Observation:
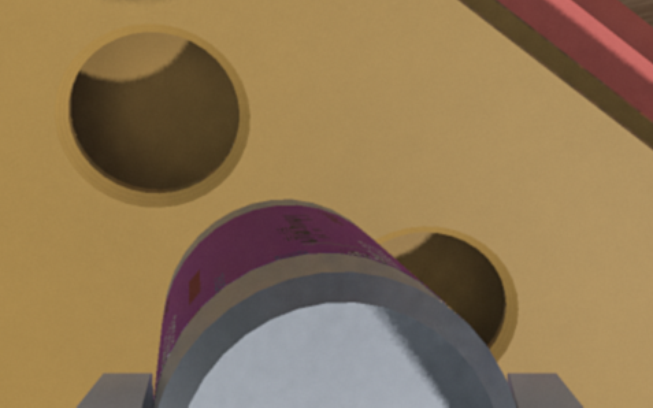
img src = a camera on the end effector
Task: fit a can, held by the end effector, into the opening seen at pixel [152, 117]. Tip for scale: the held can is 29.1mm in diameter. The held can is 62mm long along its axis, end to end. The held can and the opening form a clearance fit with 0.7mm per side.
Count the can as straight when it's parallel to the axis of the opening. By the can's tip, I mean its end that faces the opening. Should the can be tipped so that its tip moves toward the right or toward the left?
Its tip should move toward the right.

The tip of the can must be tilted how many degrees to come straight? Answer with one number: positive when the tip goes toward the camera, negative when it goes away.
+19.7°

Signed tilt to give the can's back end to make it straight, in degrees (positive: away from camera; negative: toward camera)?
+19.7°

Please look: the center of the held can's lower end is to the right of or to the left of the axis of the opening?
Right

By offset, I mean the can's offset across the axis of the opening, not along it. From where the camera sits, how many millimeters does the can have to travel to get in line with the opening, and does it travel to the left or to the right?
24.8 mm, to the left
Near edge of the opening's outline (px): [169, 37]
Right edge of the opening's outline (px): [236, 136]
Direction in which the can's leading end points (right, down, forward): [-0.11, 0.06, 0.99]
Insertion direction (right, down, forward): [0.00, -0.26, 0.97]
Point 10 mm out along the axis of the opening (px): [144, 138]
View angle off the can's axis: 11.5°
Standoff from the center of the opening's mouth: 66.5 mm
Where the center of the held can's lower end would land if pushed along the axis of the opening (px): [295, 123]
